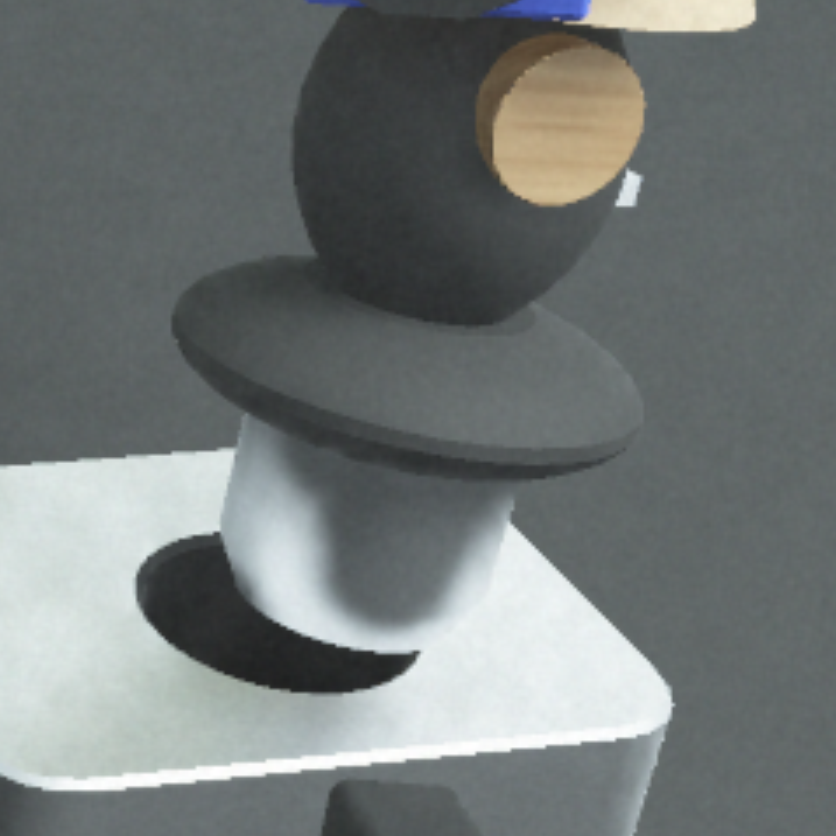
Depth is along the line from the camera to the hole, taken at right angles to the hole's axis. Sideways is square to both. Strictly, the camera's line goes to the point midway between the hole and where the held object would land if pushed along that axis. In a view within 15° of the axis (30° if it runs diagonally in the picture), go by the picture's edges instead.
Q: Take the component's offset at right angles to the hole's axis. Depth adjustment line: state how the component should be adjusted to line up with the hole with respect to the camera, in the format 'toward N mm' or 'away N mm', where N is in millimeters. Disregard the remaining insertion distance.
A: away 4.3 mm
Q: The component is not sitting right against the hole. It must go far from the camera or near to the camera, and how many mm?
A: Far from the camera, by 4.3 mm.
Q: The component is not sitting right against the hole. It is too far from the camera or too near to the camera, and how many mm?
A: Too near to the camera, by 4.3 mm.
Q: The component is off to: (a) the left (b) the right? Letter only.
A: b
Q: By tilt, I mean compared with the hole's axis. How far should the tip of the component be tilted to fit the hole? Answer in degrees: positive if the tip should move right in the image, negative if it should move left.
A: +2°
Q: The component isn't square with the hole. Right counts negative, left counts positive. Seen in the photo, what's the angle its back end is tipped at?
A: -2°
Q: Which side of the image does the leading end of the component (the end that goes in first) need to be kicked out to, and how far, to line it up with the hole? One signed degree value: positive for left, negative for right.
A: -2°
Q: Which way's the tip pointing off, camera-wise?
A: Toward the camera.
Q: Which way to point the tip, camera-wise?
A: Away from the camera.
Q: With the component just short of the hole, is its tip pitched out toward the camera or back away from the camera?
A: Out toward the camera
